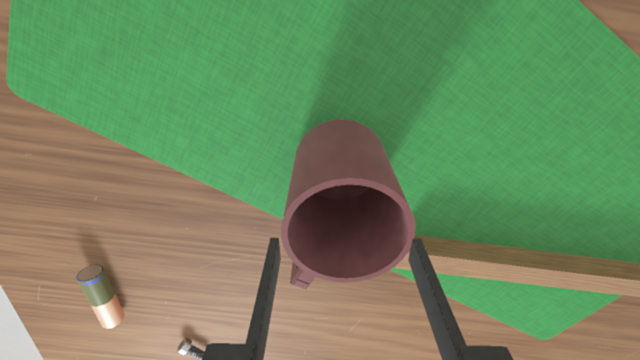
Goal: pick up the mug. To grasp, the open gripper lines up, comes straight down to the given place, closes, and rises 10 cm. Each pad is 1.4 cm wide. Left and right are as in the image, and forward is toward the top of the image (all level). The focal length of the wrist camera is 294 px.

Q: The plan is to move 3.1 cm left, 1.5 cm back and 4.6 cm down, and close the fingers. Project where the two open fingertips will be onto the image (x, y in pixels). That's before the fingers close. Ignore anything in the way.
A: (242, 214) and (337, 214)

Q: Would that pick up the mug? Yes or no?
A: Yes

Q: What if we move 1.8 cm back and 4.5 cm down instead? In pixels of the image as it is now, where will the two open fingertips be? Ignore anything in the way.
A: (291, 218) and (387, 219)

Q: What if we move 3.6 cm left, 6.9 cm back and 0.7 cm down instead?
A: (228, 325) and (327, 326)

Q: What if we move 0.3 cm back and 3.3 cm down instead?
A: (288, 211) and (393, 211)

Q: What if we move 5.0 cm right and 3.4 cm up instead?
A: (409, 317) and (578, 318)
